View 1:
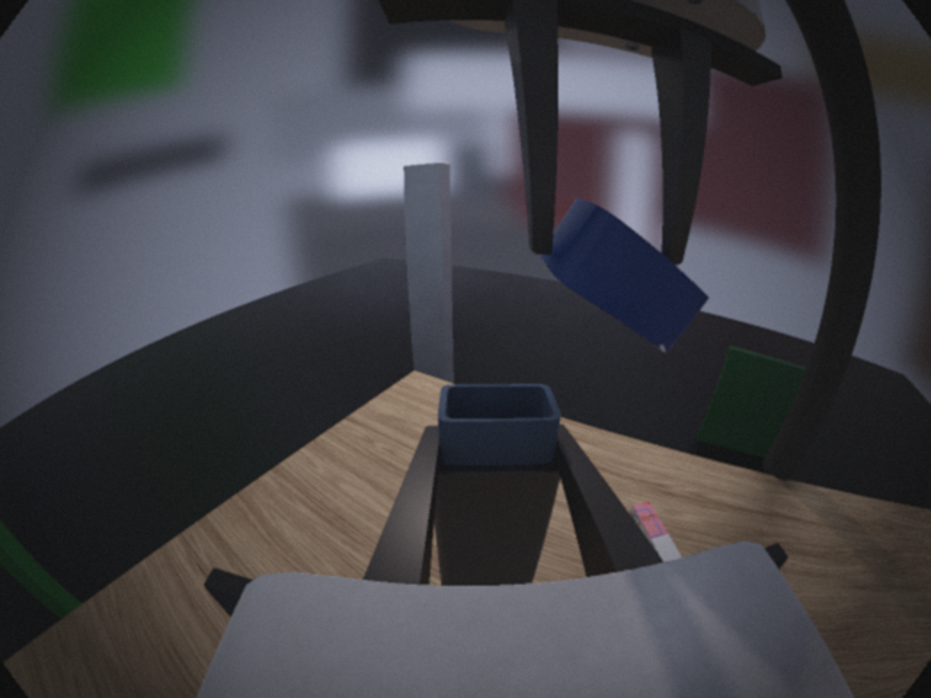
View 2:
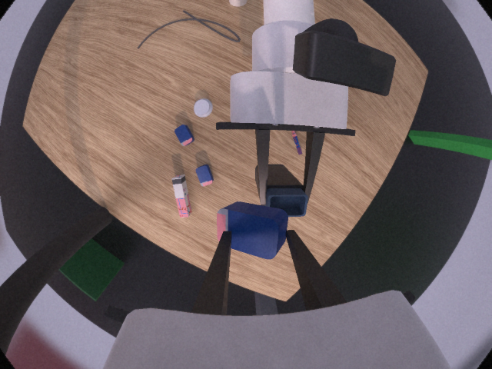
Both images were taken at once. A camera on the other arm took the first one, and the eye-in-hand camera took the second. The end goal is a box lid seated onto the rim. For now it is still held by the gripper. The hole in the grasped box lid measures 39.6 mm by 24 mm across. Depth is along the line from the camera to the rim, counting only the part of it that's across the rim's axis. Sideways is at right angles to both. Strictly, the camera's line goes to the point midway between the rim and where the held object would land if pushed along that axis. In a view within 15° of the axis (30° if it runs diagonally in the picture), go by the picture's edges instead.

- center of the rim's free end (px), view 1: [498, 401]
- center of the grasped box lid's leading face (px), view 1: [605, 302]
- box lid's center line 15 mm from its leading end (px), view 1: [634, 261]
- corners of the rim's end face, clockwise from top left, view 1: [441, 384], [548, 383], [563, 419], [436, 421]
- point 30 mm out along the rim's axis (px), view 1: [502, 312]
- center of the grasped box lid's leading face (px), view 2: [258, 223]
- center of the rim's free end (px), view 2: [287, 206]
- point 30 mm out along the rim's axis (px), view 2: [296, 222]
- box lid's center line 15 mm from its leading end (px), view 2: [248, 230]
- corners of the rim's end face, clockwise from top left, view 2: [268, 195], [308, 194], [305, 216], [266, 217]
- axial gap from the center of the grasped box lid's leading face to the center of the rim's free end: 34 mm
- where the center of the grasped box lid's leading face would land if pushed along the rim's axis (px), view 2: [255, 204]
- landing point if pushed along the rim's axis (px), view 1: [589, 403]
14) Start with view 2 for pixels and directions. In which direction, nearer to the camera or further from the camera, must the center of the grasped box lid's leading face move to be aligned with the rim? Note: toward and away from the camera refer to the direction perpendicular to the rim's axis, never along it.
further
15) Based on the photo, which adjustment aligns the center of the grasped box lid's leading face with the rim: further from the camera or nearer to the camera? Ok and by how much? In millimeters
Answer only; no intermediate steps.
13 mm further
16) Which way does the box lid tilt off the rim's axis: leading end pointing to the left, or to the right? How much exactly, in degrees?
24° right
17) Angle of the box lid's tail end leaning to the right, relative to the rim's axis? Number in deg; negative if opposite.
-24
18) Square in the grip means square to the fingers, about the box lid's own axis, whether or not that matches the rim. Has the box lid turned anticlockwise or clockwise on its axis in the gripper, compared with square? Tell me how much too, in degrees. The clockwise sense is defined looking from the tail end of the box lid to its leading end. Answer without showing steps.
2° clockwise
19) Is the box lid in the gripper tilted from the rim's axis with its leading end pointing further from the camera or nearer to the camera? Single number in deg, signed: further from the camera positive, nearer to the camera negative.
18
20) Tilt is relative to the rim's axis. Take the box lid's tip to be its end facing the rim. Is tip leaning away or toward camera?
away
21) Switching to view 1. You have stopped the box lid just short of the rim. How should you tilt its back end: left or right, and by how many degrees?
Left, 30°
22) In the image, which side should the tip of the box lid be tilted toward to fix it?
Right
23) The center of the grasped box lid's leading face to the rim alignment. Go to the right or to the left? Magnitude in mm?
30 mm left
